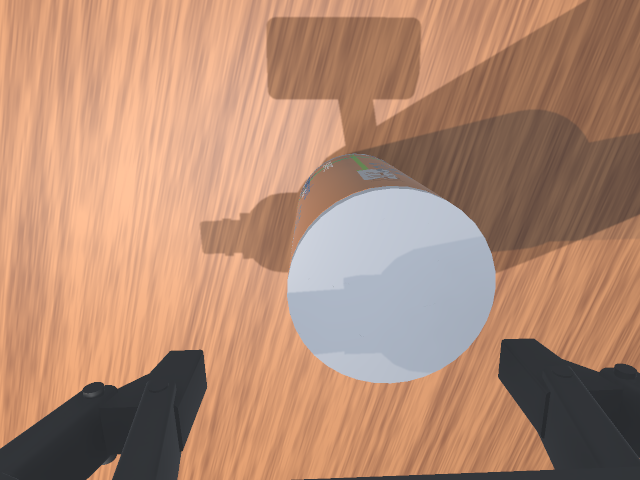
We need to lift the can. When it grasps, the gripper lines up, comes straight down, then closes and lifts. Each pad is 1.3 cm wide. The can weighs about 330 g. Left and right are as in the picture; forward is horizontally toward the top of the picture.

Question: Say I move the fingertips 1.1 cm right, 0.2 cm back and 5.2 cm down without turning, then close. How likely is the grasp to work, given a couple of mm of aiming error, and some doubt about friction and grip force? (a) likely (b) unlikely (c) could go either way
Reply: c

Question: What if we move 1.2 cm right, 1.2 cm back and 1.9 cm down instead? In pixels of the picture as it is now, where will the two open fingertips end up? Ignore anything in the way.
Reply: [256, 369] and [507, 361]

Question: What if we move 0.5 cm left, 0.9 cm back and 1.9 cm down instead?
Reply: [206, 362] and [460, 353]
